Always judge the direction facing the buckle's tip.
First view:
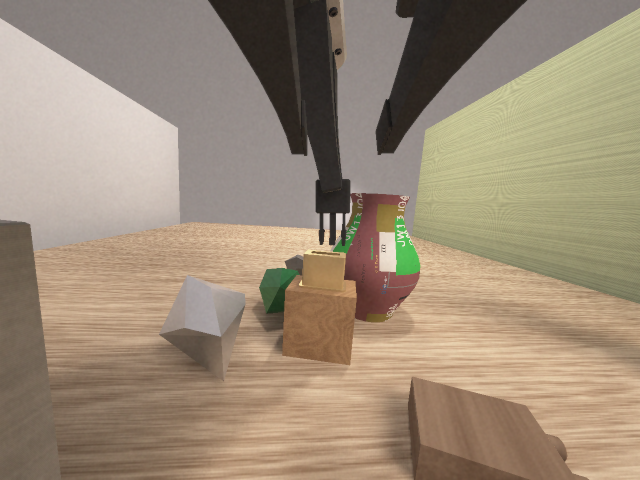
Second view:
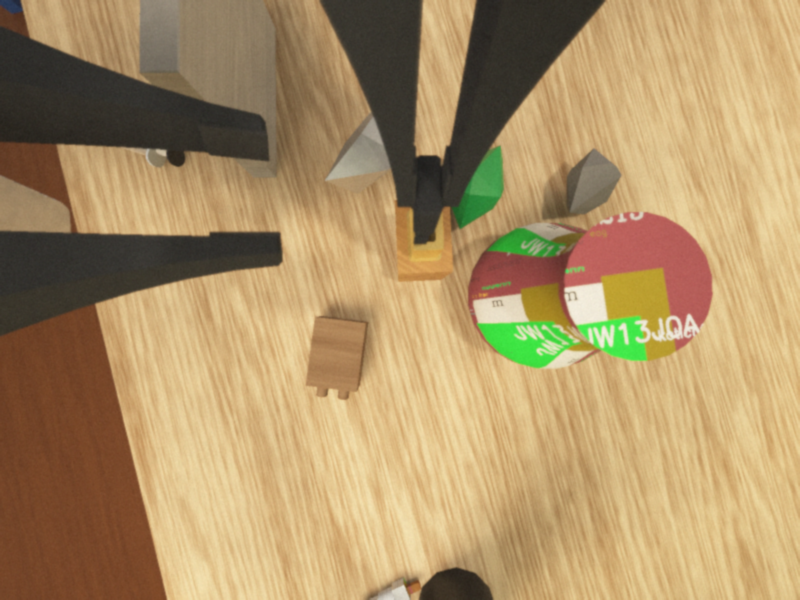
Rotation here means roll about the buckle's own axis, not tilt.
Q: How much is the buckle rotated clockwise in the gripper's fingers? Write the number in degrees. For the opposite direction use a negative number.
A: 0
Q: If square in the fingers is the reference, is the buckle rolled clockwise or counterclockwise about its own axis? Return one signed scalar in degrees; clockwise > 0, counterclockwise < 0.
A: 0
